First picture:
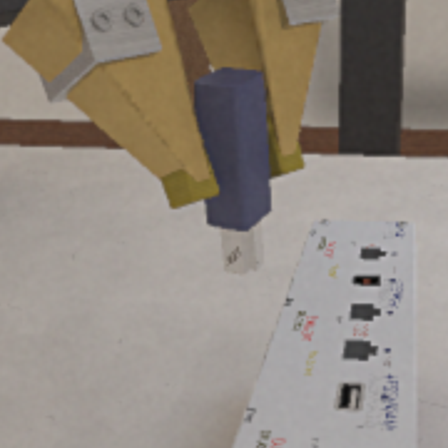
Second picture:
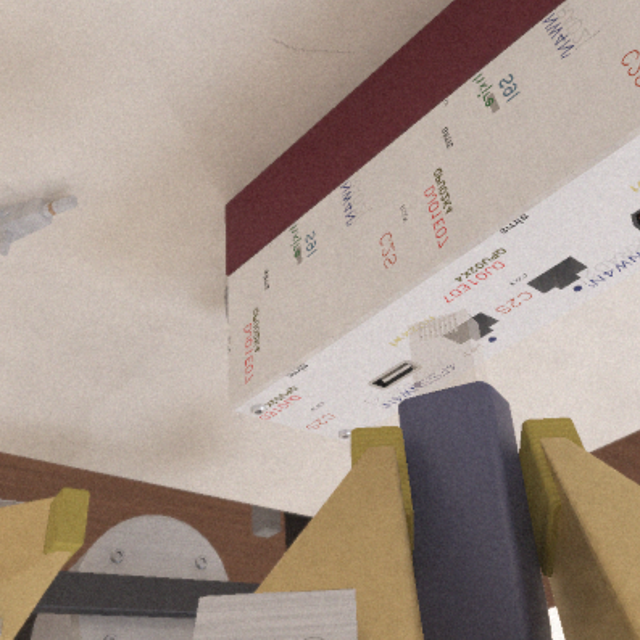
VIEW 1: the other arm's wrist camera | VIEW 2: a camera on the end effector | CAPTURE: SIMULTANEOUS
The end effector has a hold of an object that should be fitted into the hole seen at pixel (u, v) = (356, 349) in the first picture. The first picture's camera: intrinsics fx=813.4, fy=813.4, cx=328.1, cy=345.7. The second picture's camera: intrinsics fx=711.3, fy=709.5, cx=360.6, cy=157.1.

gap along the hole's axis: 18.5 mm
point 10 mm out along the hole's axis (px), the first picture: (357, 317)
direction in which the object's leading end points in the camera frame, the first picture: [0.01, 0.83, 0.56]
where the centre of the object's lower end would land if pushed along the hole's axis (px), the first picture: (246, 322)
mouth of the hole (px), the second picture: (470, 328)
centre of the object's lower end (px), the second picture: (442, 323)
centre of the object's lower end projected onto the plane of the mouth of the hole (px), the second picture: (423, 246)
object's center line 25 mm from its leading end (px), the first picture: (237, 184)
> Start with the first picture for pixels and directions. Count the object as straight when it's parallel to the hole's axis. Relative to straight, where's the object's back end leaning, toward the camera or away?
It's leaning toward the camera.
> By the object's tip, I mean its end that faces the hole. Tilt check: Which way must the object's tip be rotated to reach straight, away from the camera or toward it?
The tip must be rotated 7° toward the camera.
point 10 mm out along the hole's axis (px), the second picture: (481, 365)
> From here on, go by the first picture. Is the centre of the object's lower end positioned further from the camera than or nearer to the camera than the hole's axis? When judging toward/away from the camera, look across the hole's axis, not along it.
further
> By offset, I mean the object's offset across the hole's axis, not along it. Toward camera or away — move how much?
19.8 mm toward the camera.
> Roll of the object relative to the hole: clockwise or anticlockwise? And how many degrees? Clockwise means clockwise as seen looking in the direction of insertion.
17° clockwise
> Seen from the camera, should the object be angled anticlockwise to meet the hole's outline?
Yes
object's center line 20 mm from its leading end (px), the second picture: (457, 430)
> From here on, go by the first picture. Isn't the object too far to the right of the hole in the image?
No
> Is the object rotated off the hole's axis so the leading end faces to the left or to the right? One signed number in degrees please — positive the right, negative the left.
1
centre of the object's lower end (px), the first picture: (243, 264)
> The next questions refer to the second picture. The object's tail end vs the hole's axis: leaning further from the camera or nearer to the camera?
further
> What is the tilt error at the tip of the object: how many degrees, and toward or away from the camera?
4° toward the camera
